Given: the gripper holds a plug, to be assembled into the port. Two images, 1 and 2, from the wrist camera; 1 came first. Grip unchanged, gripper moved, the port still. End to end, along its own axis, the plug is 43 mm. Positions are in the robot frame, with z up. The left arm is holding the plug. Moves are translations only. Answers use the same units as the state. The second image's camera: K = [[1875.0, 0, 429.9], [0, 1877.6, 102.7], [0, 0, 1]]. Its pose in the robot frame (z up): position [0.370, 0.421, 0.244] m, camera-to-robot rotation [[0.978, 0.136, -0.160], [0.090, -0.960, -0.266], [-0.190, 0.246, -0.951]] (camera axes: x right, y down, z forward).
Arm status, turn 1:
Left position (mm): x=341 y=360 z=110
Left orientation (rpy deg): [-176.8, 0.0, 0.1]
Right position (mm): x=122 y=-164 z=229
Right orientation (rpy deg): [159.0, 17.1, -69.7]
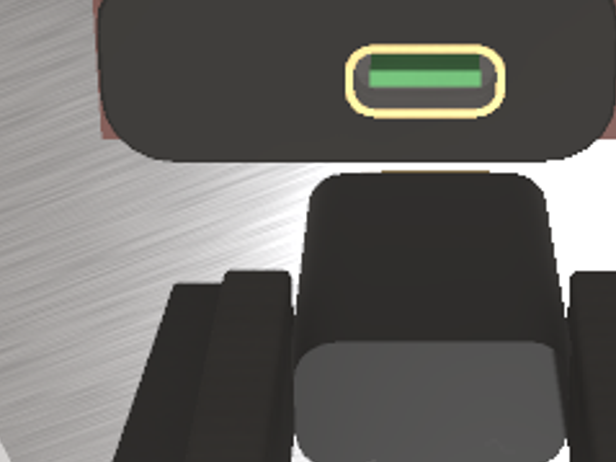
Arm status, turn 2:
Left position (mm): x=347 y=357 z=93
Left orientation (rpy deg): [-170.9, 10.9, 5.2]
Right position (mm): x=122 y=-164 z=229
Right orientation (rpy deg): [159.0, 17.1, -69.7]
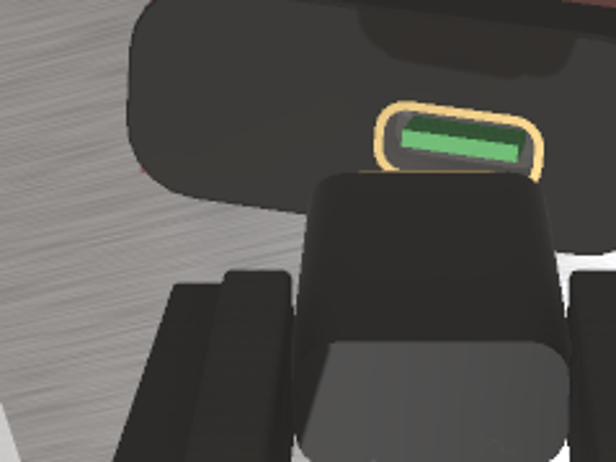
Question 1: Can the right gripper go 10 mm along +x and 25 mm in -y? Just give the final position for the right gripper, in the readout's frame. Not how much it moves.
x=132 y=-189 z=229
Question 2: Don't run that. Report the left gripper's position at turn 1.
x=341 y=360 z=110
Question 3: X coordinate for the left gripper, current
347
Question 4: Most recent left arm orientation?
[-170.9, 10.9, 5.2]
